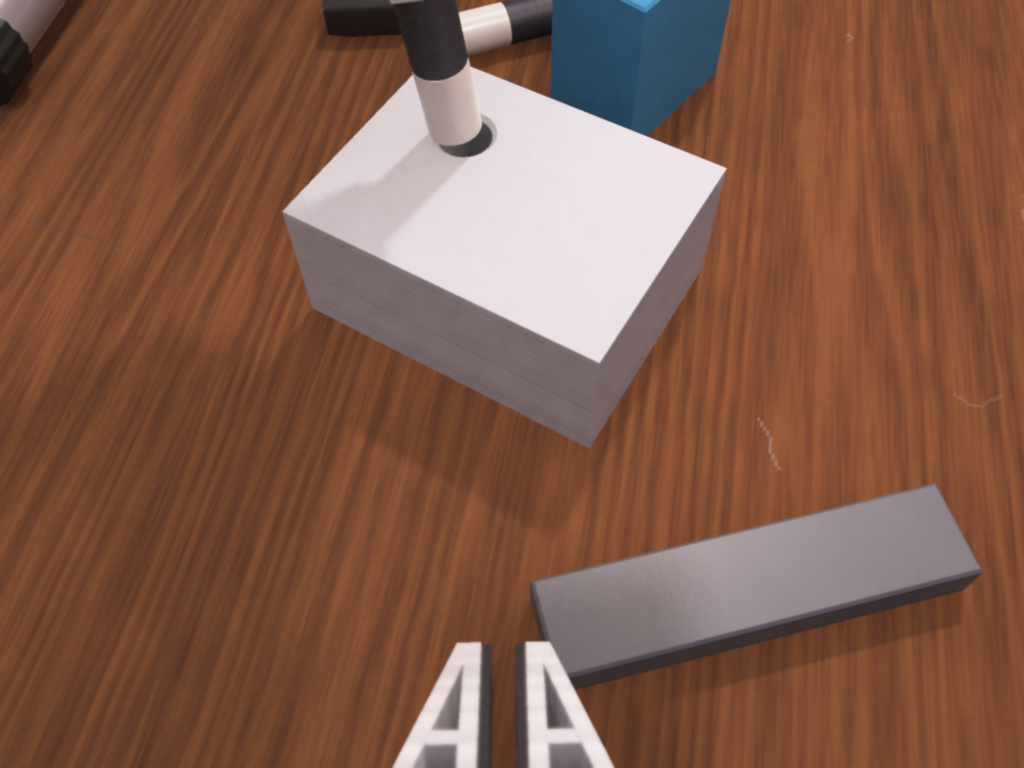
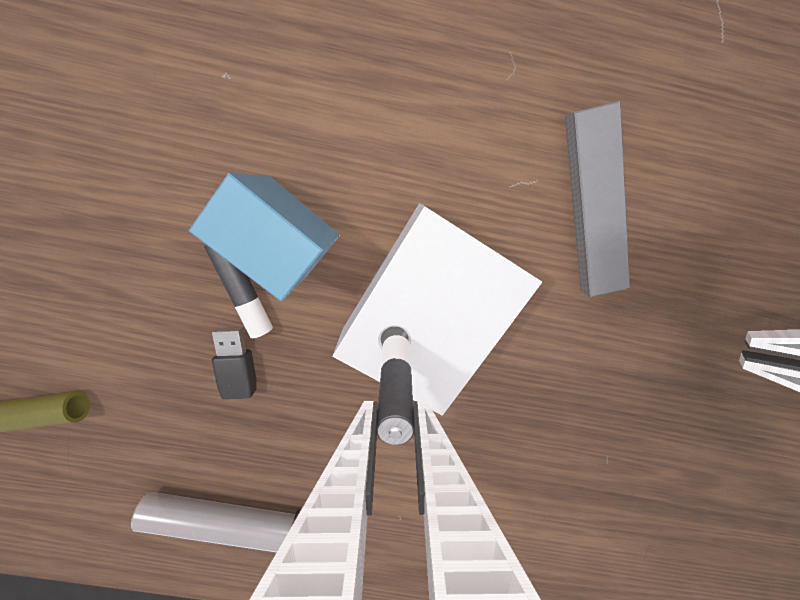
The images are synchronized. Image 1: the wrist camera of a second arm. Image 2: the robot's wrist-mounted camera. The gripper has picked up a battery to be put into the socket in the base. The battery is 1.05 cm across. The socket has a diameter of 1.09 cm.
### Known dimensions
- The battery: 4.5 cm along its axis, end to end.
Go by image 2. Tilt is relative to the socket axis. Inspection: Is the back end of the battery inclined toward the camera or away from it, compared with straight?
The back end is inclined 7° away from the camera.
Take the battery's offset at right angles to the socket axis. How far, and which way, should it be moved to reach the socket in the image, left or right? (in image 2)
0.8 mm left
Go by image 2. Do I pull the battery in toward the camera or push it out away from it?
Pull it in toward the camera, 1.7 mm.
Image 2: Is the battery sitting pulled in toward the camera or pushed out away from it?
Pushed out away from the camera, 1.7 mm.
